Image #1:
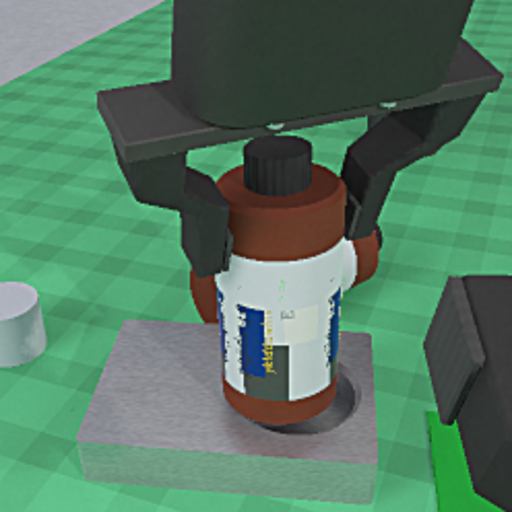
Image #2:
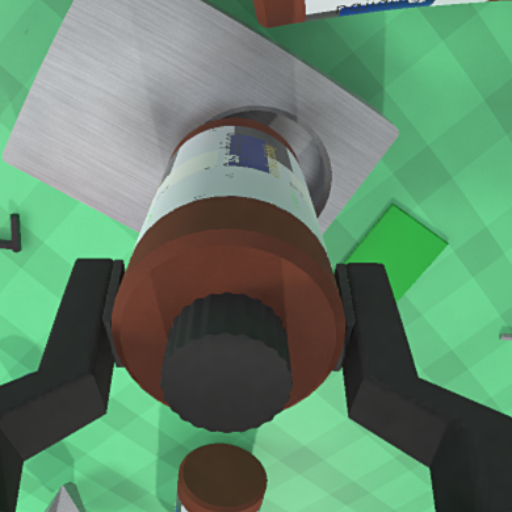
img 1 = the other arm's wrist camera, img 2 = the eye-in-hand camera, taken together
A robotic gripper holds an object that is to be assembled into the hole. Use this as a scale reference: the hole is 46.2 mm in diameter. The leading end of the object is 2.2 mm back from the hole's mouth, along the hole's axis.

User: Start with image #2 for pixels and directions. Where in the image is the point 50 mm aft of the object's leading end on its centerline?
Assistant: x=231, y=252
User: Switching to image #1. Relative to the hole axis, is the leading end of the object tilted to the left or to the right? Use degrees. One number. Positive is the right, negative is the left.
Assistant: 1.4
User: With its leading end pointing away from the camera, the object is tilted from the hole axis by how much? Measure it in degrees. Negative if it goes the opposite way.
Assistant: -1.3
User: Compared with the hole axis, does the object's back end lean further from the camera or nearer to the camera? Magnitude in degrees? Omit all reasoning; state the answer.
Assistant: Further, 1.3°
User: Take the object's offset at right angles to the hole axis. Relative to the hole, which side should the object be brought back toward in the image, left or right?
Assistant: Right
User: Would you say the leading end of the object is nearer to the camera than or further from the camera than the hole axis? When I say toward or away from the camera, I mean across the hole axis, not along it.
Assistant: Nearer
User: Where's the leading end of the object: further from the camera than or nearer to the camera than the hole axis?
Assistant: Nearer
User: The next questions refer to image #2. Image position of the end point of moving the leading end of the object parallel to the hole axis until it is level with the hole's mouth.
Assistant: x=233, y=179
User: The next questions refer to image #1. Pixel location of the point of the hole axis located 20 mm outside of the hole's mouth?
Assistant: x=297, y=349
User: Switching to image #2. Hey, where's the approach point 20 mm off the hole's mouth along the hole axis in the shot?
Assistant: x=257, y=205
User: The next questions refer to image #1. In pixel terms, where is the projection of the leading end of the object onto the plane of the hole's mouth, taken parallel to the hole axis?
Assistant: x=279, y=394
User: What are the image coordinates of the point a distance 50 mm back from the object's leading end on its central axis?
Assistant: x=278, y=278
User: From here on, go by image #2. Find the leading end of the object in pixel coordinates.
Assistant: x=233, y=182
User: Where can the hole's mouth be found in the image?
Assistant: x=255, y=180
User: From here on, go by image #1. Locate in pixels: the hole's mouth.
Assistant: x=295, y=389
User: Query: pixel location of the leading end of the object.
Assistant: x=279, y=389
